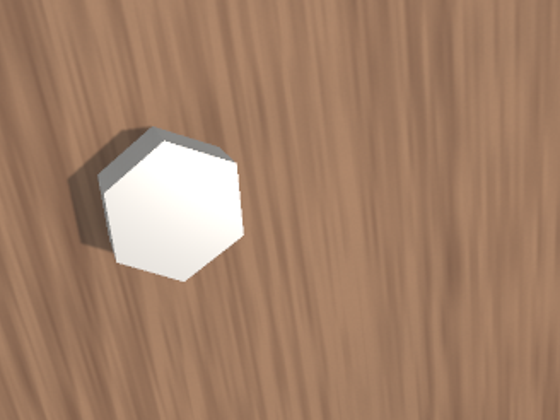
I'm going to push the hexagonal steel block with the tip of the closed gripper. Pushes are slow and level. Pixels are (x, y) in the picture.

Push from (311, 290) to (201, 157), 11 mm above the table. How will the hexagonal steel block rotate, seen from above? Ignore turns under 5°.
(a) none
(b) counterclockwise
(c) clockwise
b

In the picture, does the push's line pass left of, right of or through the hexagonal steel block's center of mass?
Right of it

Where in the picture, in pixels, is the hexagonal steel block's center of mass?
(168, 204)

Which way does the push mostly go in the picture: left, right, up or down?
up
